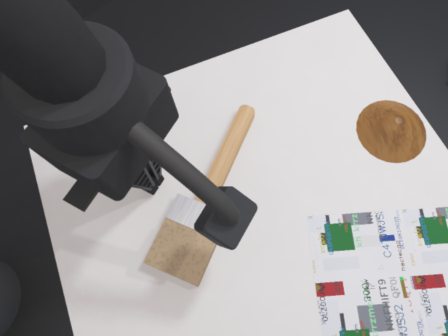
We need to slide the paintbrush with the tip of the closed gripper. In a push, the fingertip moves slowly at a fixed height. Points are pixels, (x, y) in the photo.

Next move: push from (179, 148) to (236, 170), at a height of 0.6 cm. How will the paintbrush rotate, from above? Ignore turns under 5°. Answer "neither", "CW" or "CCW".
CW
